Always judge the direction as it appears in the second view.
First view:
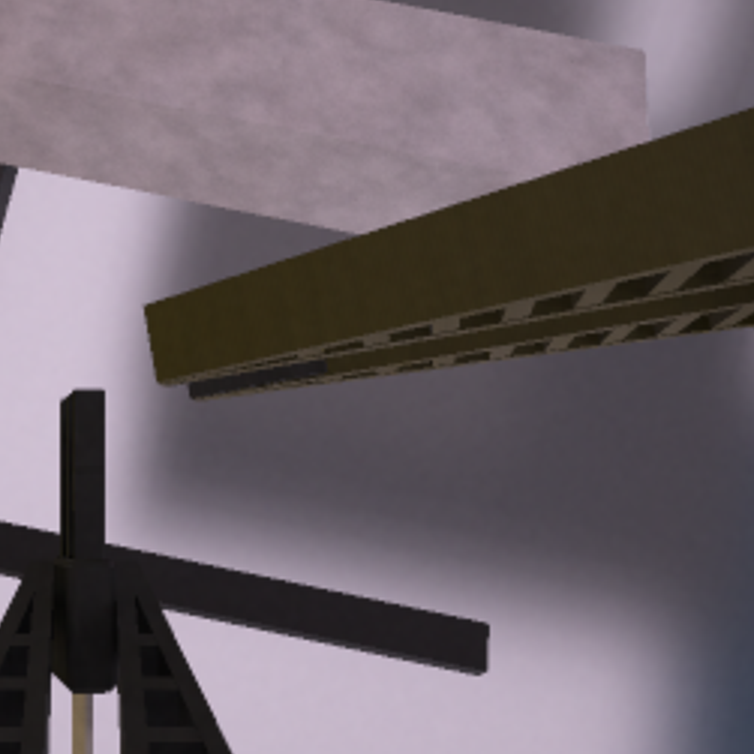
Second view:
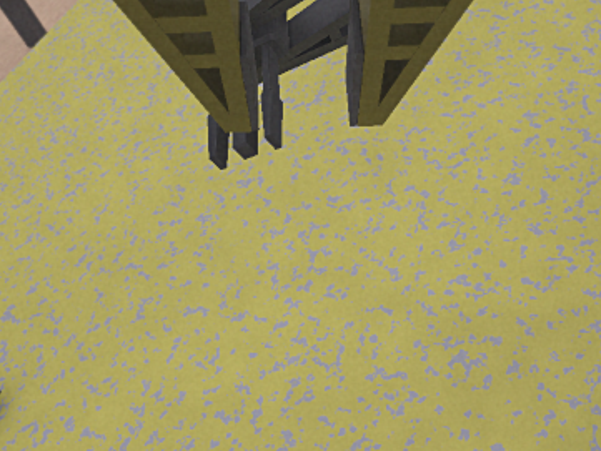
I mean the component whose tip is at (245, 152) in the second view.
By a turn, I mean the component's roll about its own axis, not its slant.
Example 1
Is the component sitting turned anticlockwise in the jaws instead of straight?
yes

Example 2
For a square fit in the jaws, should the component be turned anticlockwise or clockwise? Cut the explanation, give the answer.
clockwise
